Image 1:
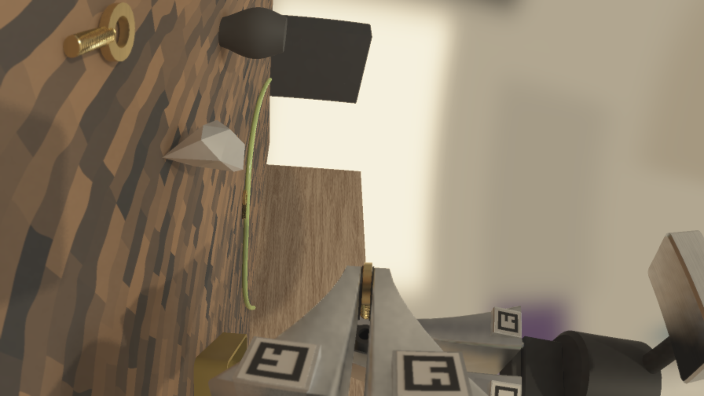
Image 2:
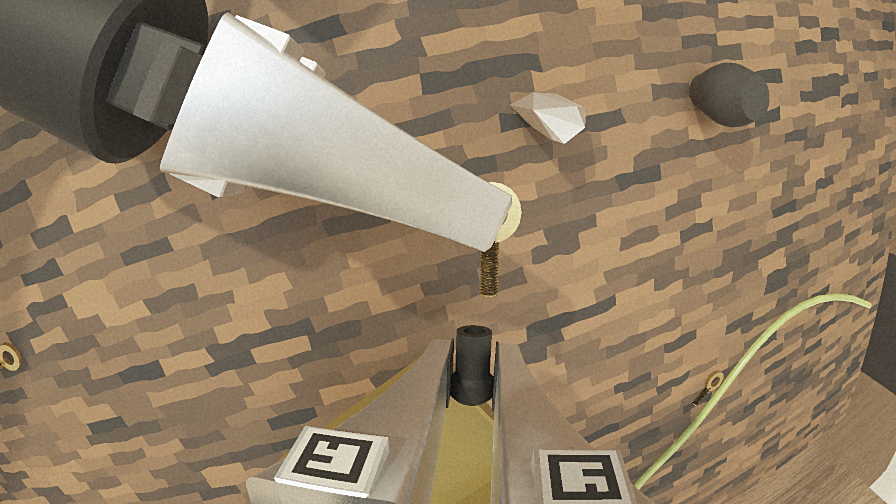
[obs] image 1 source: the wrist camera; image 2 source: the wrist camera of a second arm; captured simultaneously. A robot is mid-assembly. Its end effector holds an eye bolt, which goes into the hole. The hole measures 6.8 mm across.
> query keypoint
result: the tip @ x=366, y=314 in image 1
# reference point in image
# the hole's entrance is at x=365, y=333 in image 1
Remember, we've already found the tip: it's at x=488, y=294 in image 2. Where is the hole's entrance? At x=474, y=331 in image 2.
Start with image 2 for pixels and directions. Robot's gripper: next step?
Move the eye bolt 4.1 mm to the left and 0.6 mm nearer to the camera. Then push it straight in.
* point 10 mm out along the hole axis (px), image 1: x=365, y=323
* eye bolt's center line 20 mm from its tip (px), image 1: x=366, y=290
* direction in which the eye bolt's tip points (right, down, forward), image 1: [0.01, 0.75, 0.66]
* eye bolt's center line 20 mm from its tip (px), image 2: x=490, y=230
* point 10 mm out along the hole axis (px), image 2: x=475, y=300
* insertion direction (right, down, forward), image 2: [-0.02, 0.98, 0.20]
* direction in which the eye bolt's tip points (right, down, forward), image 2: [0.00, 0.98, 0.19]
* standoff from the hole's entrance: 12.0 mm
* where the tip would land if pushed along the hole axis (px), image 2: x=487, y=330
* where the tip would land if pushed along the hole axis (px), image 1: x=365, y=327
